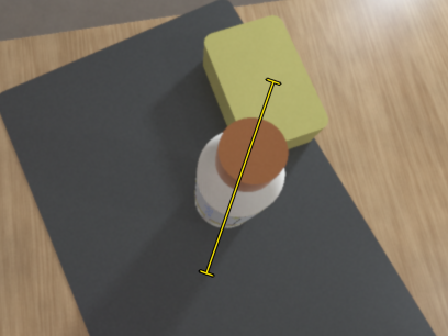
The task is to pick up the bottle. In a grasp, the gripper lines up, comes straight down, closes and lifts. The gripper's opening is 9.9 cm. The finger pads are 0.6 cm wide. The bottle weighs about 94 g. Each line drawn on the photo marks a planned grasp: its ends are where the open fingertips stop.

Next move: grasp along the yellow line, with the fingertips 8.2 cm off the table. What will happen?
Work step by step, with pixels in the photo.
Open fingertips: (206, 273) and (273, 81)
Way in: clear.
The fingers overlap it by 2.6 cm from their tips.
Width at the pads: 3.5 cm
Once gripped, the pads press on it about 30° from head-on.
Weight: about 94 g
Center of mass: (233, 183), 0.1 cm horizontally from the middle of where it's gripped
The pads can hold that.
Answer: It's held firmly, and lifts cleanly.
